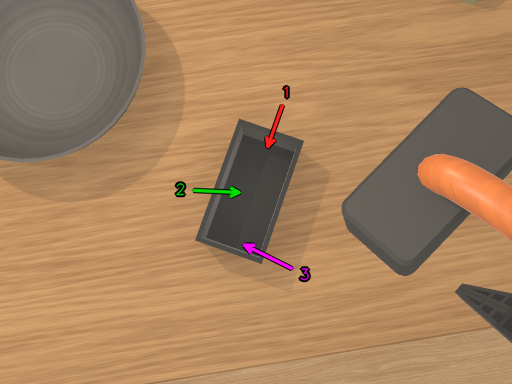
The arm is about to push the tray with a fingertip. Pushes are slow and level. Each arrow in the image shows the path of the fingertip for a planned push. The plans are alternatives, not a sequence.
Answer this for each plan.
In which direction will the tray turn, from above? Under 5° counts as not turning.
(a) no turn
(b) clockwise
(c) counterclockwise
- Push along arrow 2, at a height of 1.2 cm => a
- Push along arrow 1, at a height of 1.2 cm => a
